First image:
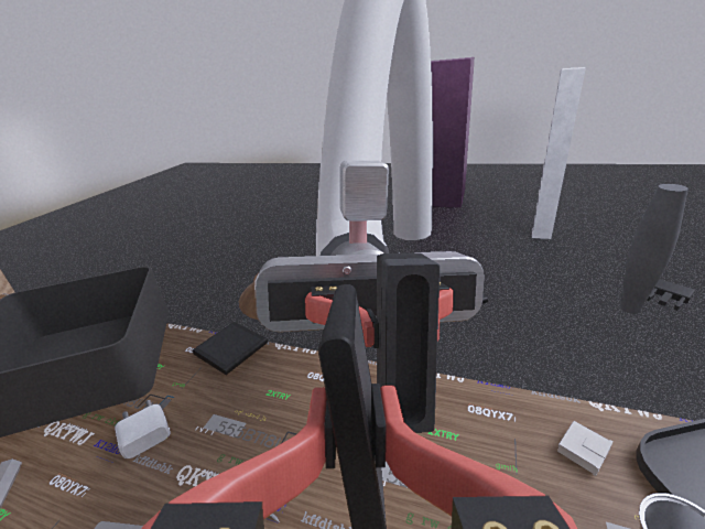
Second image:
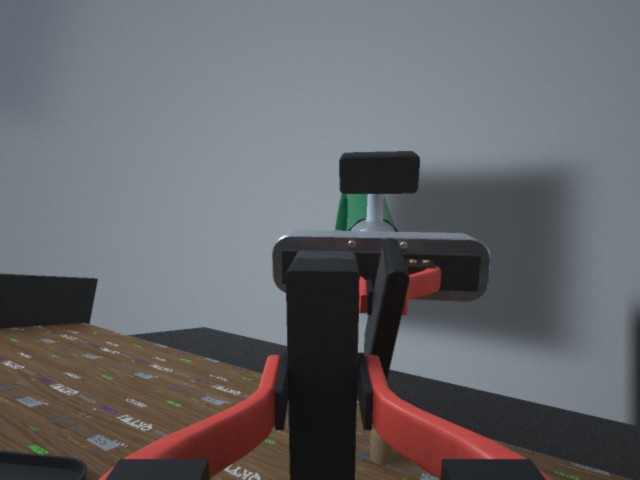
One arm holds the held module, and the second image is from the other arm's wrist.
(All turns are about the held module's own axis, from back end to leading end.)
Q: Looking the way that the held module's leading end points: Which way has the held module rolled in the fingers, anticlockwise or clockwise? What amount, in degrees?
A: Anticlockwise, 9°
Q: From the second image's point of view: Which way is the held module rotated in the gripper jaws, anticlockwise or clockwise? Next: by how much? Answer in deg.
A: Clockwise, 9°
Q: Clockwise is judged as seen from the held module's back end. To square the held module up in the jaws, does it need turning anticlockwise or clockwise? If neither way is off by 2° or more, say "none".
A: Clockwise
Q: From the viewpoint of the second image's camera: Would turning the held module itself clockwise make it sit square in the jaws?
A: No
